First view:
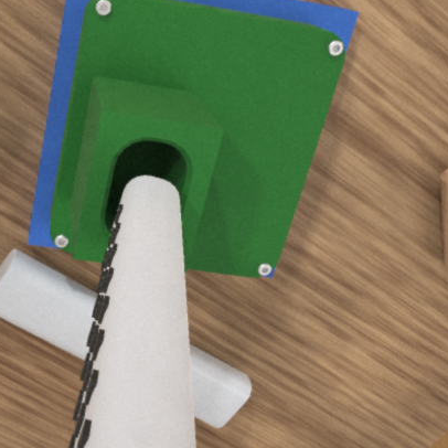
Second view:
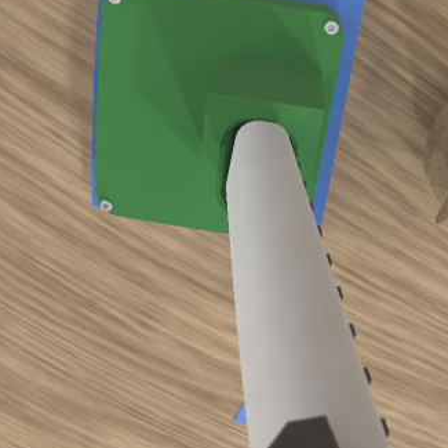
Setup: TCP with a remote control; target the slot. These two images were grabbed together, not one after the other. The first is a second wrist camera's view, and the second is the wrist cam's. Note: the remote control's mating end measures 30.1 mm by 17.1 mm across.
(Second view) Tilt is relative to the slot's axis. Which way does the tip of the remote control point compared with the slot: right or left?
Left
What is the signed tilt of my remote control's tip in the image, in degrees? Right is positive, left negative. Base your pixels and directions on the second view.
-9°
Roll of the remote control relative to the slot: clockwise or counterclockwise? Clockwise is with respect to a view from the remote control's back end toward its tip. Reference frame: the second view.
clockwise
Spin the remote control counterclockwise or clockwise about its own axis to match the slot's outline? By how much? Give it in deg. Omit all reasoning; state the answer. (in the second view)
counterclockwise, 4 degrees
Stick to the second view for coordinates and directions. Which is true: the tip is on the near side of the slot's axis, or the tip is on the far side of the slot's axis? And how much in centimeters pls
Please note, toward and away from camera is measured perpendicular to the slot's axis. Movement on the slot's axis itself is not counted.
near side, 0.57 cm
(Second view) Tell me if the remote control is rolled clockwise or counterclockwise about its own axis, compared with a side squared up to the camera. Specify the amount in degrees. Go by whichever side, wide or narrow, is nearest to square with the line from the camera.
clockwise, 20 degrees
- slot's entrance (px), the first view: (145, 196)
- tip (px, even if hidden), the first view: (143, 221)
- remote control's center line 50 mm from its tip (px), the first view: (137, 311)
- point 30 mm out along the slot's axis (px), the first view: (160, 241)
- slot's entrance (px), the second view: (255, 172)
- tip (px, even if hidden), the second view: (257, 164)
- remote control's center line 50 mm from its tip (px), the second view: (273, 252)
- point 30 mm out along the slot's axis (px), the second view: (247, 218)
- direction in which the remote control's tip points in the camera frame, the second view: [-0.18, -0.38, 0.91]
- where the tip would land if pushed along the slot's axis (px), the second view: (258, 156)
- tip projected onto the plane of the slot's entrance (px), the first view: (141, 213)
